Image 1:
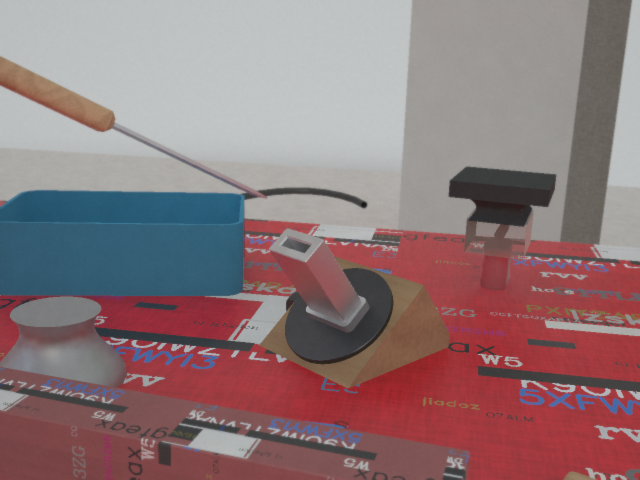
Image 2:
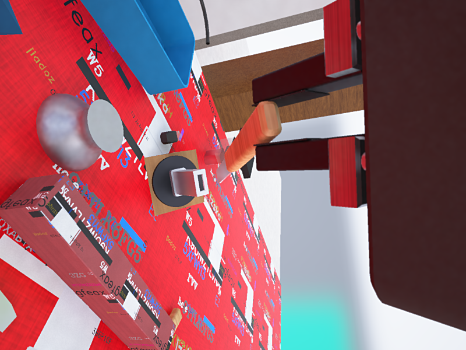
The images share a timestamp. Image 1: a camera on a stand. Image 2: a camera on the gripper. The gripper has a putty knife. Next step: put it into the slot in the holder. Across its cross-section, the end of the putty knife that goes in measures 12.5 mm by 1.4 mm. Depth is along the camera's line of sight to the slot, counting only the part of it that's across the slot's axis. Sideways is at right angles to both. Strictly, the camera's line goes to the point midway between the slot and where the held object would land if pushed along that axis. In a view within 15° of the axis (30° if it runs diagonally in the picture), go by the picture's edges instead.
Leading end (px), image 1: (262, 196)
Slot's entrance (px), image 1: (295, 244)
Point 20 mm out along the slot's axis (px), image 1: (275, 213)
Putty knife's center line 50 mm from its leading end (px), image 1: (159, 147)
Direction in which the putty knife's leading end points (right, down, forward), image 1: [0.77, 0.36, 0.53]
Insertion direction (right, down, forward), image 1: [0.42, 0.67, 0.62]
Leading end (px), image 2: (217, 177)
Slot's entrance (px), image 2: (201, 182)
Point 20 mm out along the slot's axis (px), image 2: (212, 183)
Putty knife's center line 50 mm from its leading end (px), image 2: (226, 167)
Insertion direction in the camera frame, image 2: [-0.60, 0.00, 0.80]
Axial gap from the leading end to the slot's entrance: 27.2 mm
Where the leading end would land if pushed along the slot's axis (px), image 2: (201, 177)
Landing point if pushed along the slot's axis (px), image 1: (290, 239)
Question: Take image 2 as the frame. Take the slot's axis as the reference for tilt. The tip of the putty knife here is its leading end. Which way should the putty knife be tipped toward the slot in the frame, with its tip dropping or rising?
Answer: rising
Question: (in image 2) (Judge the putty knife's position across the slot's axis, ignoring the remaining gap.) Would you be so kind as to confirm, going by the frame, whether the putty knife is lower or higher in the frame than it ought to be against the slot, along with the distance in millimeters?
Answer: Higher, 5.2 mm
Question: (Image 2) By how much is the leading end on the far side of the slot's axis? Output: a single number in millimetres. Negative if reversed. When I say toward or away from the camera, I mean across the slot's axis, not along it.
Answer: 0.5
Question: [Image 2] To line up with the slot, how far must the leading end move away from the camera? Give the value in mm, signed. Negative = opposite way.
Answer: -0.5
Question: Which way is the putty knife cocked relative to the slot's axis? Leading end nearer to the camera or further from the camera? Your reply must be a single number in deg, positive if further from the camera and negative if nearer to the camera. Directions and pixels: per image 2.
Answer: 26
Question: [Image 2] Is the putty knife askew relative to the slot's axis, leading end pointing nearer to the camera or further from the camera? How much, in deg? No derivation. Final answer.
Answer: Further, 26°
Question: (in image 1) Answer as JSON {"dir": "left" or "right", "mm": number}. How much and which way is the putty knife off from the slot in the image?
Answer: {"dir": "left", "mm": 0.8}
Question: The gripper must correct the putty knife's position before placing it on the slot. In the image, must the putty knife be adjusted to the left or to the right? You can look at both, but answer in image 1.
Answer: To the right
